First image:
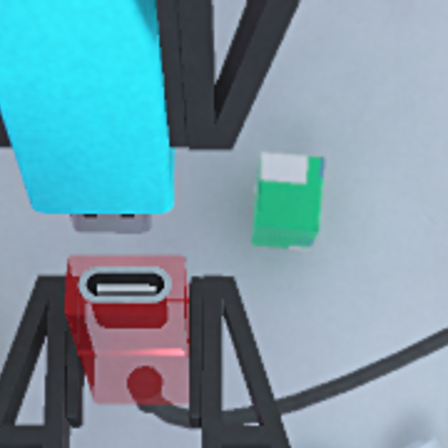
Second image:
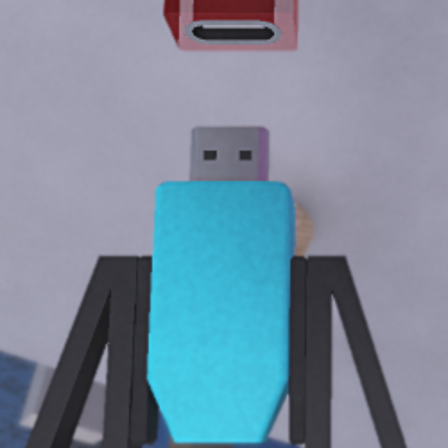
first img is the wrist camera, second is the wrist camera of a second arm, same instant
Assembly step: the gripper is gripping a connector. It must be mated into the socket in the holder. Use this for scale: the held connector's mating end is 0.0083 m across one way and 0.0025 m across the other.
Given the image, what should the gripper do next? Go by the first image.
It's lined up and straight, so guide it straight in.
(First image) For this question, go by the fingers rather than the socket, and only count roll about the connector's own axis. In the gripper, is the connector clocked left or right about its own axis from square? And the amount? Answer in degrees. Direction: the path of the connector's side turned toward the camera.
0°
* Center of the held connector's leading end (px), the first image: [113, 224]
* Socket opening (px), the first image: [125, 284]
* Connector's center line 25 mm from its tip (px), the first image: [73, 24]
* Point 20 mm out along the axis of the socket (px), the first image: [101, 164]
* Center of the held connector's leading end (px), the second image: [230, 129]
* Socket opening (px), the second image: [233, 32]
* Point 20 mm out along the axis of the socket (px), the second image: [228, 211]
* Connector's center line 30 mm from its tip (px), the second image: [222, 417]
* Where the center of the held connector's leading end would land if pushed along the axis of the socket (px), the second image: [233, 32]
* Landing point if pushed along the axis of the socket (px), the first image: [125, 284]
